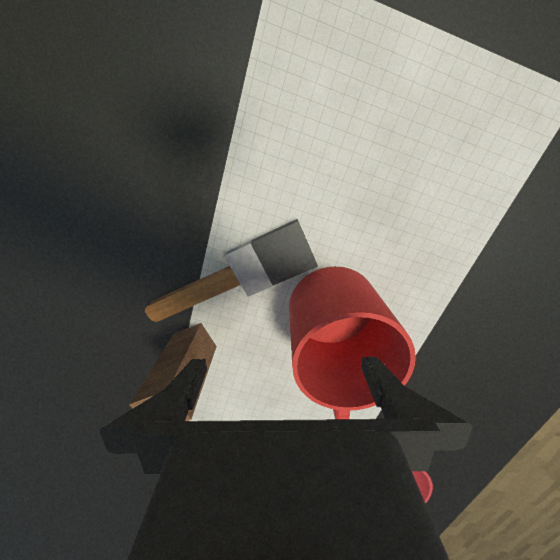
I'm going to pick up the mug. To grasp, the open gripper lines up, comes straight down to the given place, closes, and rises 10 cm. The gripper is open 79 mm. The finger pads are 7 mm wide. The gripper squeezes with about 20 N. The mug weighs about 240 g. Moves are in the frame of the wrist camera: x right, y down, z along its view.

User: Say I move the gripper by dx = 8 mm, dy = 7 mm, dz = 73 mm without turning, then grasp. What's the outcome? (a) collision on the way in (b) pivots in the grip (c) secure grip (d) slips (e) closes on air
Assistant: c

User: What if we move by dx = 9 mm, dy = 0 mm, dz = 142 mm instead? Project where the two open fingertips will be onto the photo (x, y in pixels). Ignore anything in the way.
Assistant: [251, 321] and [329, 320]

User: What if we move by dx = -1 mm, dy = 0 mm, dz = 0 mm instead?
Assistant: [205, 363] and [360, 361]

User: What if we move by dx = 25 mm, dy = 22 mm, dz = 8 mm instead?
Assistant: [255, 399] and [402, 398]
